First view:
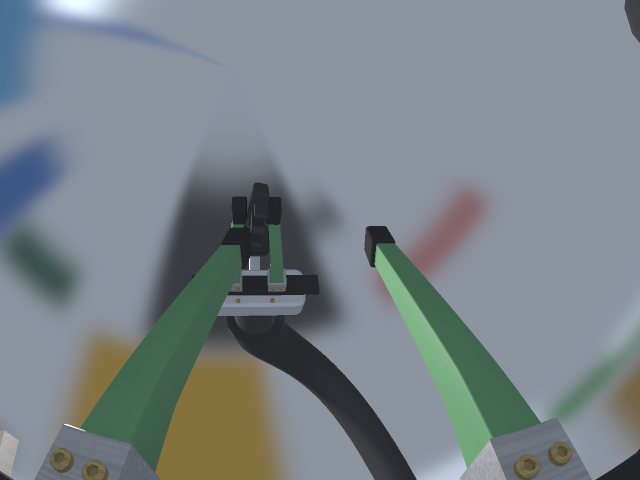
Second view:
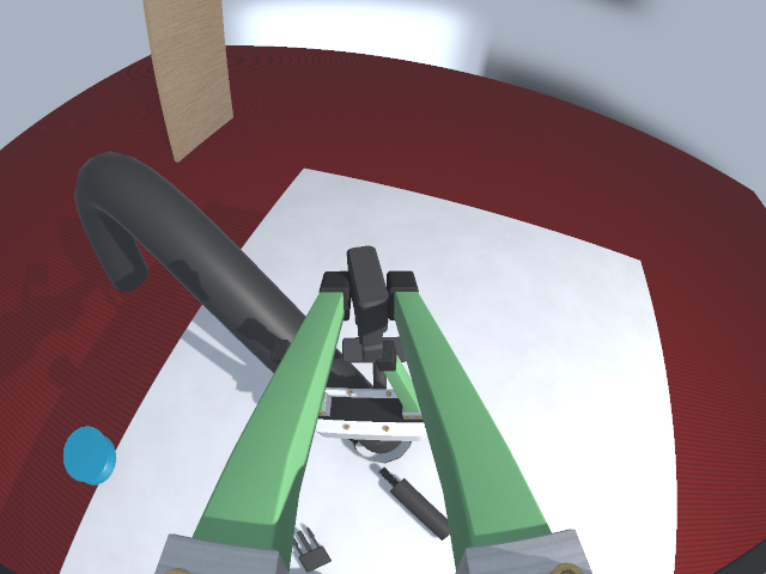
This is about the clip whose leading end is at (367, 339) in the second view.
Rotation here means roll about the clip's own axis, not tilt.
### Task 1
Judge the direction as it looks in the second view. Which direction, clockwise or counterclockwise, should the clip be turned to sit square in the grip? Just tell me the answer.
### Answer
clockwise
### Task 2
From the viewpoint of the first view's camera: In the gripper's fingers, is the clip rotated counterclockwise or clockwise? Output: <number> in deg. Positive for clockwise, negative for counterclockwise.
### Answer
10
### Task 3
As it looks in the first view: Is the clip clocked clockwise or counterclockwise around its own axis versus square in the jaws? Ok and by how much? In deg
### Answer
clockwise, 10°
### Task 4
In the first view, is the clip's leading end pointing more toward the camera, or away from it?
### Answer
toward
